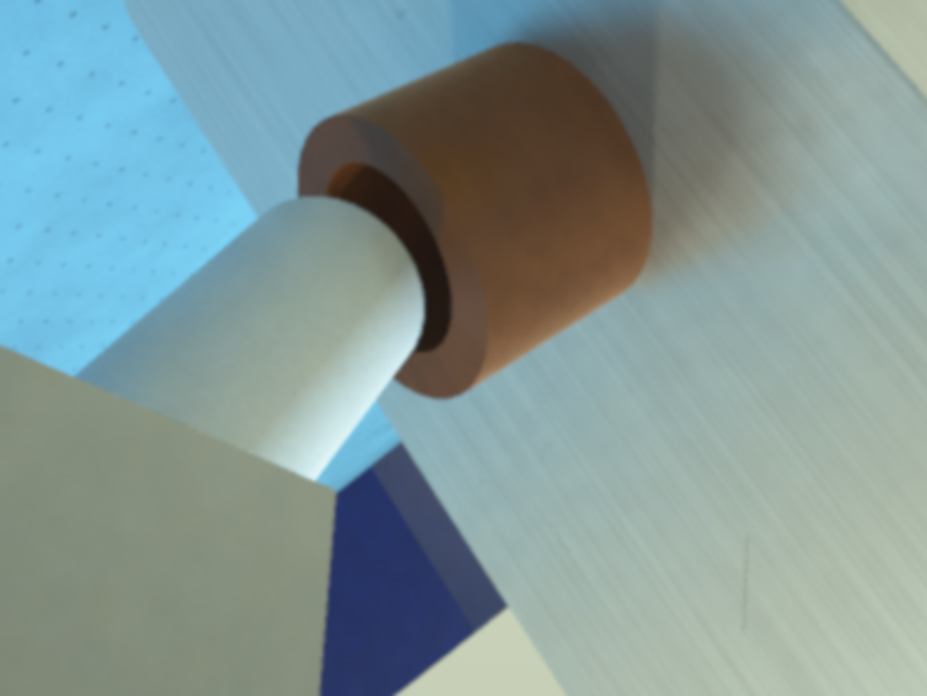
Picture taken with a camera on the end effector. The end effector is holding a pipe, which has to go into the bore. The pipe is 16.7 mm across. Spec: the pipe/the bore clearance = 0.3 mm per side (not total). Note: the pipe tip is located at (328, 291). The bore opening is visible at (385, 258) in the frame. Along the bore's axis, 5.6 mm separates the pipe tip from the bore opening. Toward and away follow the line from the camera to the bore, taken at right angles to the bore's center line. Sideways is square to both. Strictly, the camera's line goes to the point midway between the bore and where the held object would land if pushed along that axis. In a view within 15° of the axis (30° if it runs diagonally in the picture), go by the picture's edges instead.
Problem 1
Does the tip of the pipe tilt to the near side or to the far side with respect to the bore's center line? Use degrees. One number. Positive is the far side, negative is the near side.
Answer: 29

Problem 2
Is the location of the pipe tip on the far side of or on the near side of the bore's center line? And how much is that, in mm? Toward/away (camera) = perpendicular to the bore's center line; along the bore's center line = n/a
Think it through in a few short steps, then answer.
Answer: Tip at (328, 291), bore at (385, 258)
Gap along the axis ≈ 5.6 mm
Pushed straight in, it lands at (382, 263)
Its miss has a component of 5.2 px to the far side
Scale that way ≈ 5.8 px/mm
Offset = 5.2 / 5.8 = 0.9 mm
So: 0.9 mm to the far side

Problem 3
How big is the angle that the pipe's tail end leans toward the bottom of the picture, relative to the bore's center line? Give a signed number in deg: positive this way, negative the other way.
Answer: 12

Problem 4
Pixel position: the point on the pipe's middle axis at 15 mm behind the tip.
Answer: (240, 385)

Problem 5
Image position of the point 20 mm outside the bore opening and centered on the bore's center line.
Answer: (175, 368)

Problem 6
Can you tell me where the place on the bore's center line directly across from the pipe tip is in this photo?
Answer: (331, 286)

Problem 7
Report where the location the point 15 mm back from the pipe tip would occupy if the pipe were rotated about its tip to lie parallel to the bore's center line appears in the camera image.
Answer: (166, 376)
